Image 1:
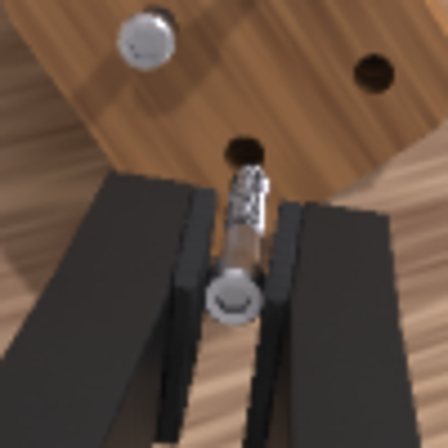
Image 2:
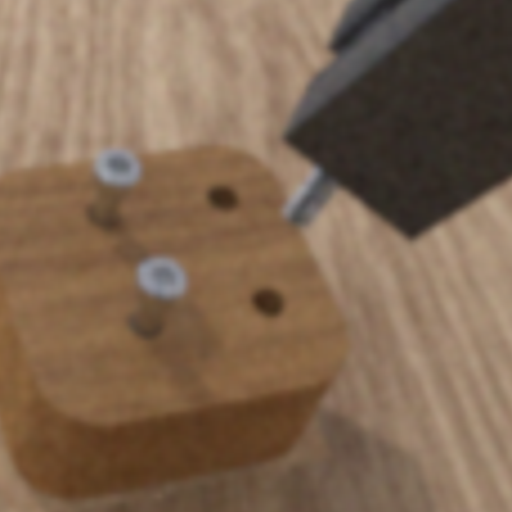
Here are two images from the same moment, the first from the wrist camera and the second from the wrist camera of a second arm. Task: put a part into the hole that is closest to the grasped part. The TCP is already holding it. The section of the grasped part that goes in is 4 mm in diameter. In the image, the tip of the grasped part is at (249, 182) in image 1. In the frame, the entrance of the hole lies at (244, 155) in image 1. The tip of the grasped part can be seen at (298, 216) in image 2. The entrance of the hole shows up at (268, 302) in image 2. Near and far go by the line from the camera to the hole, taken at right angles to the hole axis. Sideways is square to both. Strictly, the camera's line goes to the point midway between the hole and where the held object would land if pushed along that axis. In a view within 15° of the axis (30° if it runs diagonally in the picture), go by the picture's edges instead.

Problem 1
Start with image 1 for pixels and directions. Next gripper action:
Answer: Tilt the part's rear end 8 degrees toward the top of the picture, pivoting on its tip. Move the part 1.8 mm to the left and 1.1 mm toward the bottom of the picture. Then push it straight in.
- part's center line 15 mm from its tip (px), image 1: (241, 239)
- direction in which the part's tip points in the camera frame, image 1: [-0.06, -0.44, 0.90]
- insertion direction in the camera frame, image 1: [-0.06, -0.30, 0.95]
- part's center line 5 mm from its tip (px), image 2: (314, 194)
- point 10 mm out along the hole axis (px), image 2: (289, 259)
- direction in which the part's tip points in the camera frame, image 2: [-0.37, 0.64, 0.68]
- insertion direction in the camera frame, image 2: [-0.23, 0.69, 0.69]
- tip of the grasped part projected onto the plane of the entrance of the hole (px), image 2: (263, 290)
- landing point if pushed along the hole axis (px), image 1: (259, 146)
